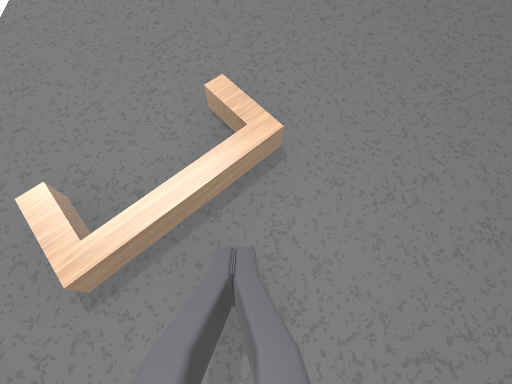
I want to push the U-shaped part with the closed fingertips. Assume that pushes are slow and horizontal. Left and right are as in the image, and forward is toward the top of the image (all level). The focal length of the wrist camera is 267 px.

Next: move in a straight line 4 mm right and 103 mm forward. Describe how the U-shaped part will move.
It slides, and turns counterclockwise by about 20° (seen from above).

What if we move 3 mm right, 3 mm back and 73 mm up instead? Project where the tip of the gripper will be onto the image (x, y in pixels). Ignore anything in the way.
[228, 223]
